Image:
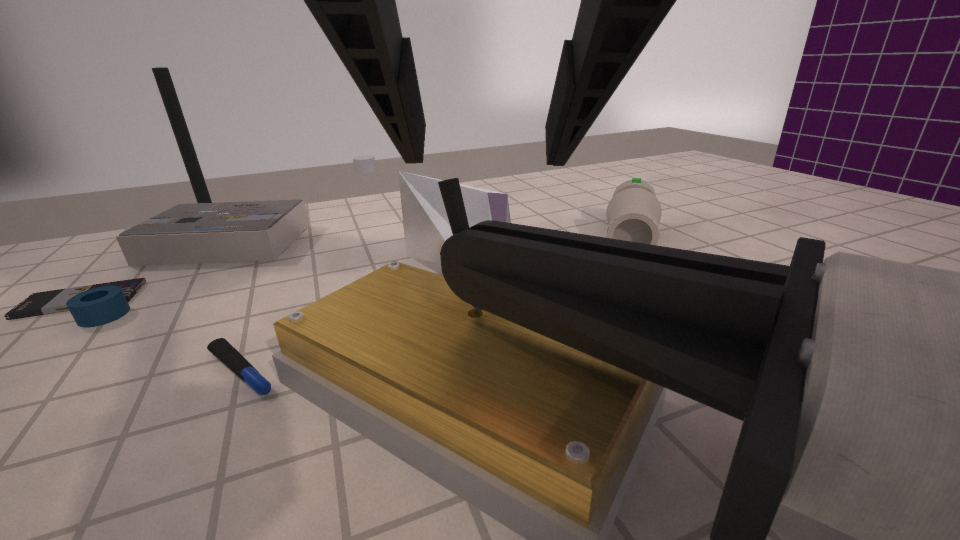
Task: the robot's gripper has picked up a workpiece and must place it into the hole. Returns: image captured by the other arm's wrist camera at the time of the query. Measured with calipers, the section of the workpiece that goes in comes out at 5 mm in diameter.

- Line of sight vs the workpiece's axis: 67°

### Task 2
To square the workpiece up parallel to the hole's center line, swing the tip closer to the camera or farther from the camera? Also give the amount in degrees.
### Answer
Farther, 8°

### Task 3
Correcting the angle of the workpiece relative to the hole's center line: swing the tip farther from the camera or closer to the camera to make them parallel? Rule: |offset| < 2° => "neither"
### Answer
Farther

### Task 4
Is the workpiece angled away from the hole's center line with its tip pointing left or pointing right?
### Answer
Right

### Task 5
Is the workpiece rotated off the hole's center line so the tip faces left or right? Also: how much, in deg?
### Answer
Right, 11°
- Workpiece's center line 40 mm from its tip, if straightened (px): x=475, y=188

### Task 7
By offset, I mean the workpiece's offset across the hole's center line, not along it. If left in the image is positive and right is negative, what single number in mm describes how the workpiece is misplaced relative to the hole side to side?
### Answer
-2 mm

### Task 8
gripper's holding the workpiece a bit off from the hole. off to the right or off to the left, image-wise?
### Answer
to the right
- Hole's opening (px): x=475, y=313
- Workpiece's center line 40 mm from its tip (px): x=450, y=188
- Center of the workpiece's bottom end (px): x=480, y=308
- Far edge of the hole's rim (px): x=475, y=309
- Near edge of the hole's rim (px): x=475, y=317
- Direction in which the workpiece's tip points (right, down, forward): [0.23, 0.92, 0.31]
